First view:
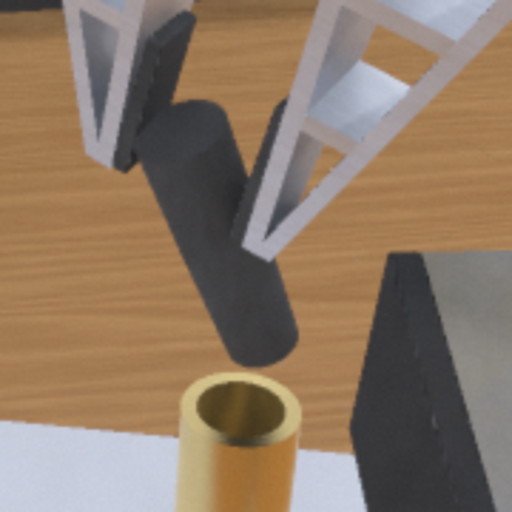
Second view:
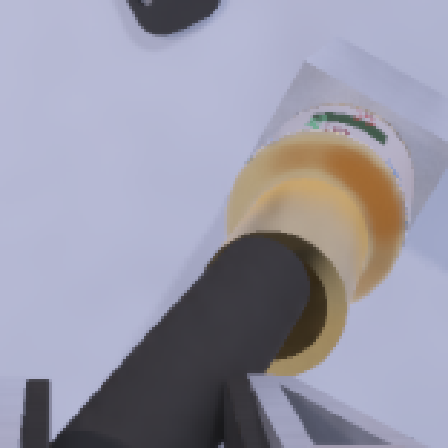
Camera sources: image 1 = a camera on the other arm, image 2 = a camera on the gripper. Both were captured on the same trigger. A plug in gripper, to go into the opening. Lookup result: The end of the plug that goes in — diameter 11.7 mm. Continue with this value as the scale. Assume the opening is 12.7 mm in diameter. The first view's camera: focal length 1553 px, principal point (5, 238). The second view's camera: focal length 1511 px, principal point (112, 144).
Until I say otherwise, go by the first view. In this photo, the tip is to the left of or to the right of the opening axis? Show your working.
Tip at (262, 340), opening at (240, 408)
Gap along the axis ≈ 9.0 mm
Pushed straight in, it lands at (257, 391)
Its miss has a component of 15.2 px to the right
Scale that way ≈ 7.13 px/mm
Offset = 15.2 / 7.13 = 2.1 mm
Answer: Right
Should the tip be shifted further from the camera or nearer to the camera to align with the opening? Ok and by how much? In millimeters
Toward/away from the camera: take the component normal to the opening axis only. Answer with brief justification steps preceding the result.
The first view: tip at (262, 340), opening at (240, 408)
The second view: tip at (263, 280), opening at (271, 305)
Let g be the gap along the axis, d the offset away from the first view's camera, and s the offset to the right in the first view
s ≈ 2.1 mm
In the first view it looks 9.7 mm out along the axis: 0.78 g + 0.62 d = 9.7
In the second view it looks -2.0 mm out along the axis: 0.26 g - 0.63 d - 0.73 s = -2.0
Solving: g = 8.9 mm, d = 4.4 mm
Answer: 4.4 mm nearer
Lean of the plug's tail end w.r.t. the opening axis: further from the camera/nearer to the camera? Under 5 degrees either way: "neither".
Nearer
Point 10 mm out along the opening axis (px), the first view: (246, 351)
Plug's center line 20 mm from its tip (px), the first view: (222, 237)
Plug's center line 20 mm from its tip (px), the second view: (189, 378)
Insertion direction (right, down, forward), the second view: [0.22, -0.13, 0.97]
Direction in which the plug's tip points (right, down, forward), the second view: [0.43, -0.40, 0.81]
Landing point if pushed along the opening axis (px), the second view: (273, 263)
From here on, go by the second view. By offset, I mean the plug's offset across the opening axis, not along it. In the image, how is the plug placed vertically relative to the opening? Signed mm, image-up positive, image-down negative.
+4.8 mm
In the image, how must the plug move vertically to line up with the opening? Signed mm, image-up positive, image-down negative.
-4.8 mm
